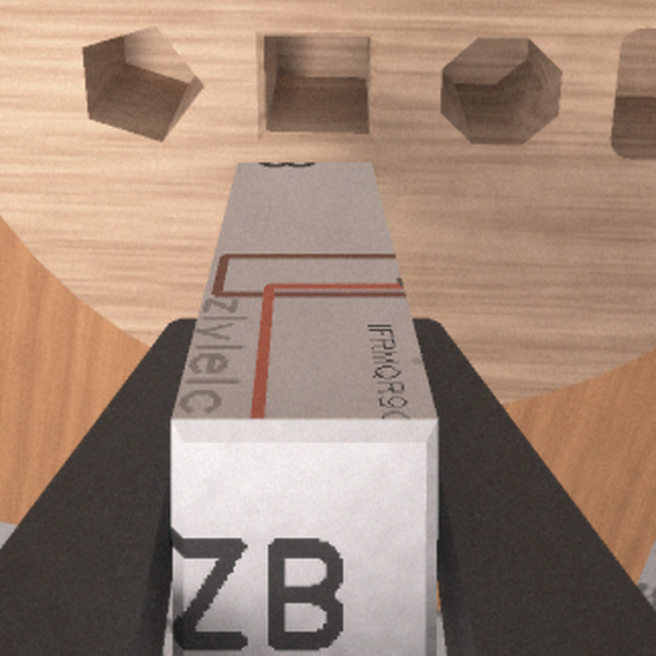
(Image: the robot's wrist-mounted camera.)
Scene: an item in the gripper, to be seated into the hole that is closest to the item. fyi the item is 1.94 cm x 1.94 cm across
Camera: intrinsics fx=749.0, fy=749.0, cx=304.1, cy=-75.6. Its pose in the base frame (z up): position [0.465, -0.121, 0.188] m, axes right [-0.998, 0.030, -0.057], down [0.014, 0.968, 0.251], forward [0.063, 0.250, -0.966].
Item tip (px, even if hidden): [304, 226]
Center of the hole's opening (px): [317, 88]
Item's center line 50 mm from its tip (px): [304, 496]
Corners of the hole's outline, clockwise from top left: [262, 38], [371, 39], [369, 137], [265, 134]
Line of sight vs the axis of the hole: 27.0 deg
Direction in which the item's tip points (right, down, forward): [0.00, -0.03, 1.00]
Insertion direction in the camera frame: [0.06, -0.25, 0.97]

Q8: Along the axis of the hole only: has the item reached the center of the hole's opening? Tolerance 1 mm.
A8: No
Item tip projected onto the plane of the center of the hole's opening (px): [316, 88]

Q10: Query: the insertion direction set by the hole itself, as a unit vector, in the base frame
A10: [0.00, 0.00, -1.00]

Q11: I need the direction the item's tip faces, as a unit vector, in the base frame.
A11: [0.06, 0.22, -0.97]

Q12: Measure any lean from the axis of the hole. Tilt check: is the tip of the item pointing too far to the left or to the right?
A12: left

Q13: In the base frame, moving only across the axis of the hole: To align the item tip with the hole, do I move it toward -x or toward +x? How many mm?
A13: 0.0 mm

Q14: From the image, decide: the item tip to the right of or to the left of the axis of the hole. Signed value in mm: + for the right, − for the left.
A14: 0.0

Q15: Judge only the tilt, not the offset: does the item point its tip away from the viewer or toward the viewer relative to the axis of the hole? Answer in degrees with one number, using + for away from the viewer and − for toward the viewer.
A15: 13.1

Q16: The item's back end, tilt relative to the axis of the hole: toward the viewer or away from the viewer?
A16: Toward

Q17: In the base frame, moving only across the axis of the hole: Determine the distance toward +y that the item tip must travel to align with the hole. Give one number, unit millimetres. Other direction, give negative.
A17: 0.0
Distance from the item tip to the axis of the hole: 0.0 mm
